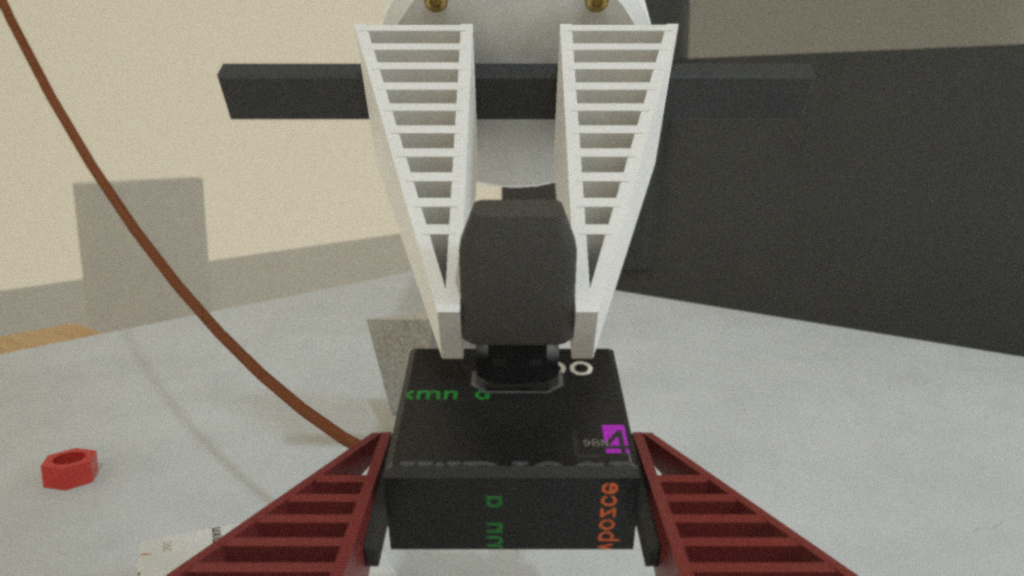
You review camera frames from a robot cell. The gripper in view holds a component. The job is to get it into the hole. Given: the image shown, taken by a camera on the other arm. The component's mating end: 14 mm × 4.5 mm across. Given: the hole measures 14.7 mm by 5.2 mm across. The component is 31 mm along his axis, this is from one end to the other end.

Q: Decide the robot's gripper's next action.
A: It's lined up and straight, so slide it straight in.
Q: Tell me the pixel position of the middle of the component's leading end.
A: (517, 375)
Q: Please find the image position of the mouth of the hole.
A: (517, 382)
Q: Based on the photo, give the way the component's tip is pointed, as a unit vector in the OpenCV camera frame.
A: [0.00, 0.88, 0.47]
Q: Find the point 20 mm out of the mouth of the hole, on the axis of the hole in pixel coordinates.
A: (517, 280)
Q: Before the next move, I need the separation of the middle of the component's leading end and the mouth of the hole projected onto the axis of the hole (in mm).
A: 1 mm
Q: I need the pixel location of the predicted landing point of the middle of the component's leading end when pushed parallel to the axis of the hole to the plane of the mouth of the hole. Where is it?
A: (517, 382)
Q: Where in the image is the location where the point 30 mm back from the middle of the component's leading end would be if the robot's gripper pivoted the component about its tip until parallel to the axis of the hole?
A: (517, 214)
